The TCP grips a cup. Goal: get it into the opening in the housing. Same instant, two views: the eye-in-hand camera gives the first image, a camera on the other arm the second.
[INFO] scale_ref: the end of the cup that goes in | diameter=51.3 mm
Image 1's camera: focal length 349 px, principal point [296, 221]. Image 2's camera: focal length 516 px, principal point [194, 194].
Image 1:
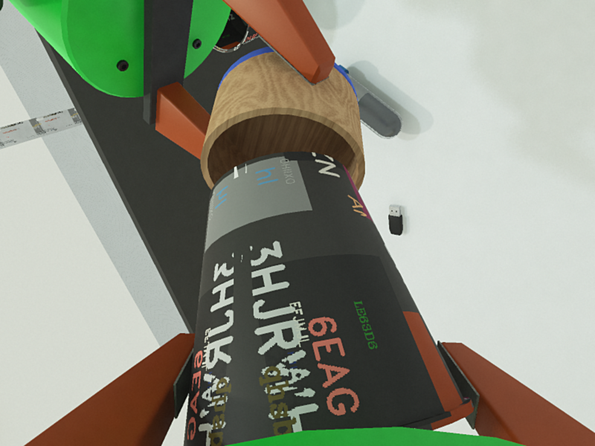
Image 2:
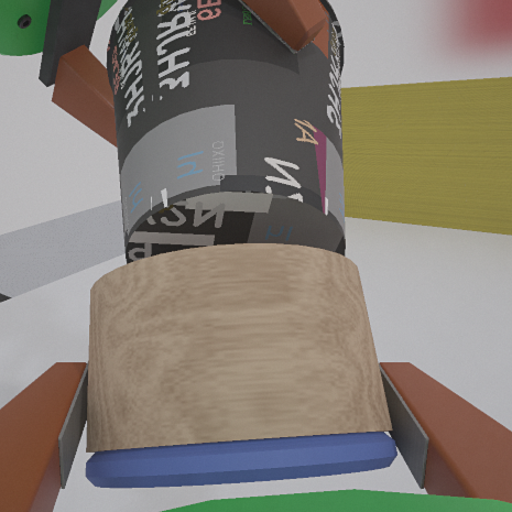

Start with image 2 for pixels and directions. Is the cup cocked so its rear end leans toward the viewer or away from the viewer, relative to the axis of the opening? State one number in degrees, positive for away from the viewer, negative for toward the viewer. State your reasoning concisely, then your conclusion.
Leading end at [234, 262]
50 mm back along its center line: [226, 121]
If it were straight, that would be at [217, 91]
The difference has a component of 25.7 px away from the viewer
At about 2.04 px/mm, that's 25.7 / 2.04 = 12.6 mm
Its rear end leans asin(12.6 / 50) = 15° that way, so its leading end points toward the viewer
Final answer: 15
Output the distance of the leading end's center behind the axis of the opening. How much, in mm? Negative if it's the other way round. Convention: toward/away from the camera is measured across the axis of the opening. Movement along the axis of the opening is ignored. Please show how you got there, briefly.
Image 2: leading end at [234, 262], opening at [223, 291]
Image 1: leading end at [281, 195], opening at [283, 175]
Let g be the gap along the axis, d the offset away from image 2's camera, and s the offset to the right in image 2
s ≈ 3.1 mm
In image 2 it looks 6.5 mm out along the axis: 0.96 g - 0.27 d = 6.5
In image 1 it looks 0.0 mm across the axis (right is positive): 0.93 d - 0.37 s = 0.0
Solving: g = 7.1 mm, d = 1.2 mm
Final answer: 1.2
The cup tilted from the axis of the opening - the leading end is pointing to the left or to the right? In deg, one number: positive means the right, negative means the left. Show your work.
Leading end at [234, 262]
50 mm back along its center line: [226, 121]
If it were straight, that would be at [217, 91]
The difference has a component of 7.6 px to the right
At about 3.47 px/mm, that's 7.6 / 3.47 = 2.2 mm
Its rear end leans asin(2.2 / 50) = 3° that way, so its leading end points to the left
Final answer: -3
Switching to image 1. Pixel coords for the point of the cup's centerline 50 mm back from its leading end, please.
[307, 336]
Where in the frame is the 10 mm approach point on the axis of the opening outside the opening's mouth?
[281, 196]
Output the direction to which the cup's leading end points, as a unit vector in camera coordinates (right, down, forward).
[-0.18, -0.88, 0.43]
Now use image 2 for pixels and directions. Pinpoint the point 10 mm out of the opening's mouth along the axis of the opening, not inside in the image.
[220, 249]
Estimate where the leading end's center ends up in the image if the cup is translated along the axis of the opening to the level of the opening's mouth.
[237, 291]
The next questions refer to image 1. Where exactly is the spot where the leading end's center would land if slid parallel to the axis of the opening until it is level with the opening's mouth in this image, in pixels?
[282, 181]
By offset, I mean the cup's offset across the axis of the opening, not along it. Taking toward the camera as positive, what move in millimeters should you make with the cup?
3.3 mm
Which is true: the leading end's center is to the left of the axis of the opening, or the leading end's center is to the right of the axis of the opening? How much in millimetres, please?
0.0 mm
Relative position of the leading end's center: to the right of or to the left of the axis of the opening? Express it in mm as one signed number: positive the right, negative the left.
0.0
